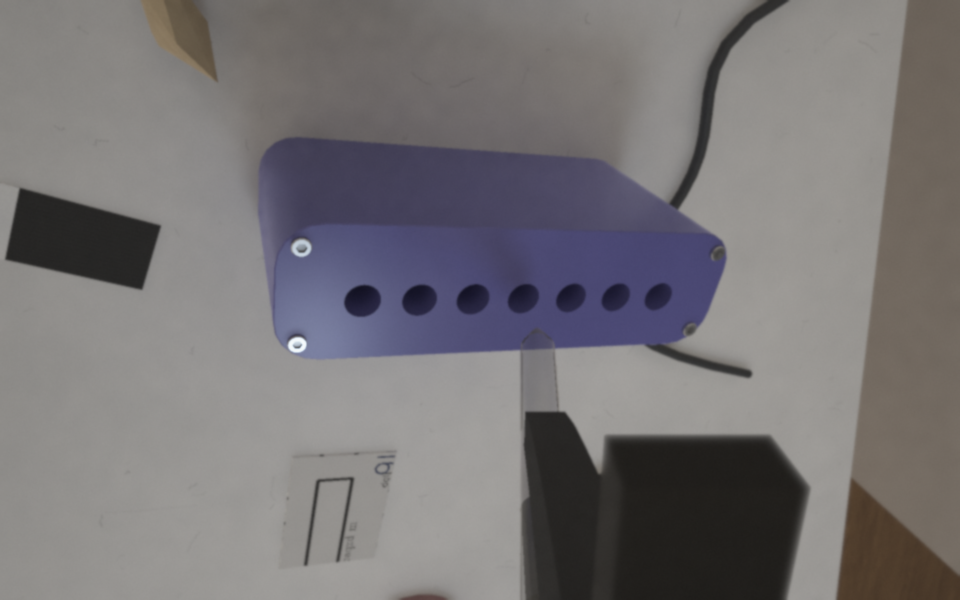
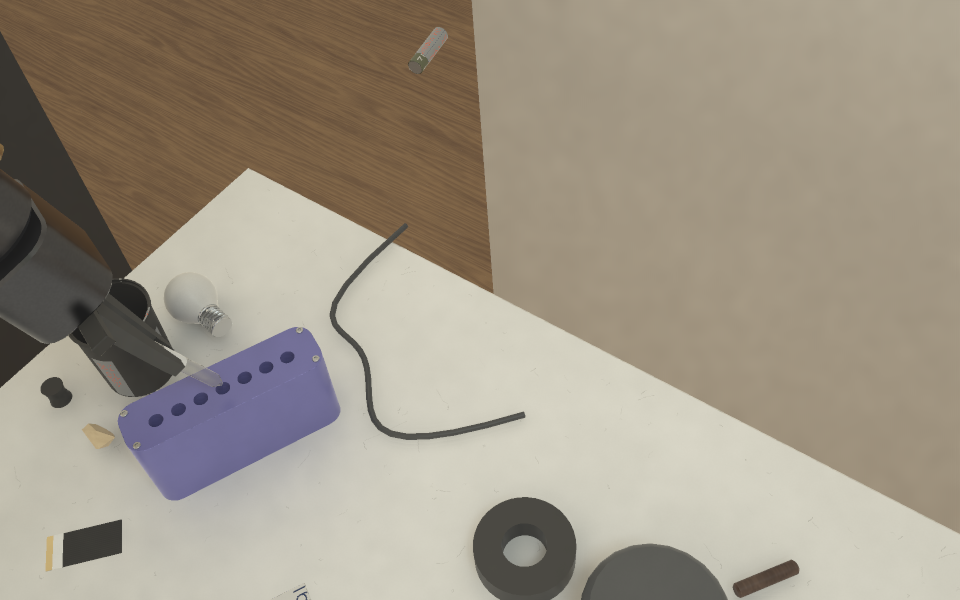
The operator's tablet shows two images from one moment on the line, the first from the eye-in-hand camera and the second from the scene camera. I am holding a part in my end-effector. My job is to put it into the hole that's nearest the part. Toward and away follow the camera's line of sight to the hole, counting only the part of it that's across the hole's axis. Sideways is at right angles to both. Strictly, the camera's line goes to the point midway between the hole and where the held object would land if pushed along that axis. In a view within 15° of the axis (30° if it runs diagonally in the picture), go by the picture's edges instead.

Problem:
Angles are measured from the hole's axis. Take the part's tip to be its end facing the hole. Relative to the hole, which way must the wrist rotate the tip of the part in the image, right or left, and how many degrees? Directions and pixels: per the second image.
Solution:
Left, 22 degrees
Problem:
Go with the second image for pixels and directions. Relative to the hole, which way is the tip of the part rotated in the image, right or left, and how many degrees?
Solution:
Right, 22 degrees
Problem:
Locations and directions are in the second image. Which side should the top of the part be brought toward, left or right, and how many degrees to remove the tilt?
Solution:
Right, 22°
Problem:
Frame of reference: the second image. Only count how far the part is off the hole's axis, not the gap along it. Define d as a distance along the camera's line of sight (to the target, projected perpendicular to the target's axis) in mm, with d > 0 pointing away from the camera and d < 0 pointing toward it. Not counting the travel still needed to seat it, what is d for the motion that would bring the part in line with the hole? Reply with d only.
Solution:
3.9
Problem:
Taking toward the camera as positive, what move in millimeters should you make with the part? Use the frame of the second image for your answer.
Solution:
-3.9 mm
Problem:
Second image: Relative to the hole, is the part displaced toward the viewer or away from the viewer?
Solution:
Toward the viewer
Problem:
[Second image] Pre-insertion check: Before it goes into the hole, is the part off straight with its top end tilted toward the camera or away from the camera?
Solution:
Its top end is tilted 3° toward the camera.
